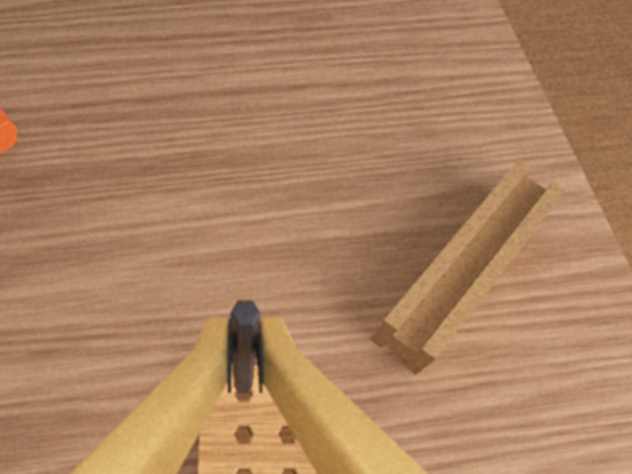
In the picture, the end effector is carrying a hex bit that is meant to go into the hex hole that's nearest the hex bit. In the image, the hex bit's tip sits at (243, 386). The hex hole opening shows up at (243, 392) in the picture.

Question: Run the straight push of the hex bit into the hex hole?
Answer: Yes. It's lined up and straight, so guide it straight in.
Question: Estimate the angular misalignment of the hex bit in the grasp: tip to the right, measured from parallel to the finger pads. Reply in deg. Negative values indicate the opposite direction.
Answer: 0
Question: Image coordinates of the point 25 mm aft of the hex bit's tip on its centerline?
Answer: (243, 369)
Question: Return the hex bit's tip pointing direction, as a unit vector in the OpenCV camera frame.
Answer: [0.00, 0.41, 0.91]
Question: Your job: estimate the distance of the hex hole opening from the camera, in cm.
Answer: 21.6 cm
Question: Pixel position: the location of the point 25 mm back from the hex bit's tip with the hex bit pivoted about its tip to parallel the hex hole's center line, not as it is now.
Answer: (243, 369)
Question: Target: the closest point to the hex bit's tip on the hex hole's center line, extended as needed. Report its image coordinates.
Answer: (243, 386)
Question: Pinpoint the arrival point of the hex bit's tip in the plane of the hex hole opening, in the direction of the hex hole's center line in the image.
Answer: (243, 392)
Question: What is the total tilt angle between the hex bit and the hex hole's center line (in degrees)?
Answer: 0
